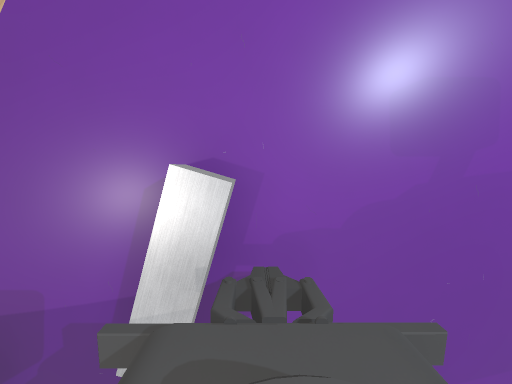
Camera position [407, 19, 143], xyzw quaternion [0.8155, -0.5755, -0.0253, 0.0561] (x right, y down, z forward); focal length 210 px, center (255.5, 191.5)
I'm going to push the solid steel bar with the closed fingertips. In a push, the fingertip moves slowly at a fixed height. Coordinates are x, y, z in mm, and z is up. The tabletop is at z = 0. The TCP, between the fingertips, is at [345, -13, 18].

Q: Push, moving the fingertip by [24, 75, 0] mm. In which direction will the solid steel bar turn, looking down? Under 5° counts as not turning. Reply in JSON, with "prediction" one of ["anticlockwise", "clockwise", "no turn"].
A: {"prediction": "anticlockwise"}
